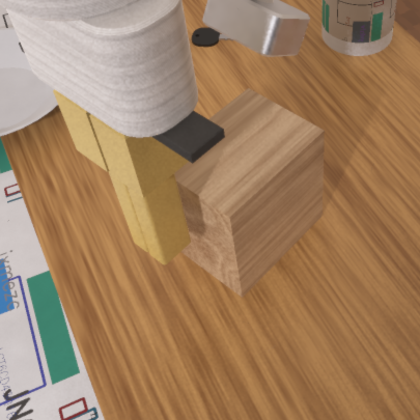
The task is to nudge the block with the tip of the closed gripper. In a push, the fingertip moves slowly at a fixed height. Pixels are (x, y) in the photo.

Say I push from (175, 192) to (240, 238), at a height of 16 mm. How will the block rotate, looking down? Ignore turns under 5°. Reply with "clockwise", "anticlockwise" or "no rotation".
anticlockwise
